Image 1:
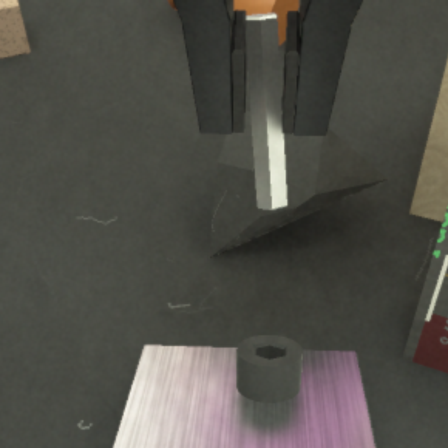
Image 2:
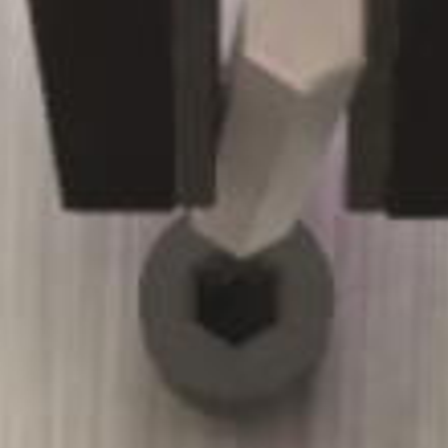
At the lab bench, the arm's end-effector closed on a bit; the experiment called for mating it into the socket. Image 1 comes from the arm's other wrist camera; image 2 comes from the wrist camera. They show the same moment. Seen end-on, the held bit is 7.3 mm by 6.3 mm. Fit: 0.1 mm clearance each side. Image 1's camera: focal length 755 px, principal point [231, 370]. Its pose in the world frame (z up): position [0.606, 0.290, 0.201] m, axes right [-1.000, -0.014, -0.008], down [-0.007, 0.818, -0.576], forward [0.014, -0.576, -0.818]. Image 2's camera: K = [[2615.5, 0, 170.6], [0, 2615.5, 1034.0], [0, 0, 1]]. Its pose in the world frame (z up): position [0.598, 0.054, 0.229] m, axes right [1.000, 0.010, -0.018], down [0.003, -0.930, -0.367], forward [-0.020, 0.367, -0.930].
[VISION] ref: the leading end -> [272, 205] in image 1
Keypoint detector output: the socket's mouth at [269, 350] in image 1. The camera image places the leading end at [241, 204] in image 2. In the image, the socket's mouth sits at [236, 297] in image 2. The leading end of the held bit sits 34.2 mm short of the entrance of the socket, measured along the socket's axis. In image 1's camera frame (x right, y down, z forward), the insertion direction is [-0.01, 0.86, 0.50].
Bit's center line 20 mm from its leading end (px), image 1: [266, 108]
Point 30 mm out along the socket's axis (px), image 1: [274, 227]
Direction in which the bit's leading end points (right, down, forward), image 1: [0.09, 0.86, 0.50]
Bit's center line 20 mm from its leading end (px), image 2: [273, 115]
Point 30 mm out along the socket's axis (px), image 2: [232, 196]
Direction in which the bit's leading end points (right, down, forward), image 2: [-0.07, -0.06, 1.00]
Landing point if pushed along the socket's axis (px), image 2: [244, 318]
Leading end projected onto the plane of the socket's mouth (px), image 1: [266, 346]
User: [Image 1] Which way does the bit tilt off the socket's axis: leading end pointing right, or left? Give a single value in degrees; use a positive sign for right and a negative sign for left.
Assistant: 6
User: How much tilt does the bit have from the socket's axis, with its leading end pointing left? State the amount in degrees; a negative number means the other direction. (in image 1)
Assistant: -6
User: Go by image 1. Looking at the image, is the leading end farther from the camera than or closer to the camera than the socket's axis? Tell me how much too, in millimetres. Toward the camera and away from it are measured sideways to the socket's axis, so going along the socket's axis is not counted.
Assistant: 2 mm farther
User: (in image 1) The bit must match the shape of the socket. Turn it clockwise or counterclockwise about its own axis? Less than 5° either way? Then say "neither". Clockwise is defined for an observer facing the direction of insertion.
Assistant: neither
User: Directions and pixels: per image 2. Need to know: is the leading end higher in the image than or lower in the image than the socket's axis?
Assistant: Lower
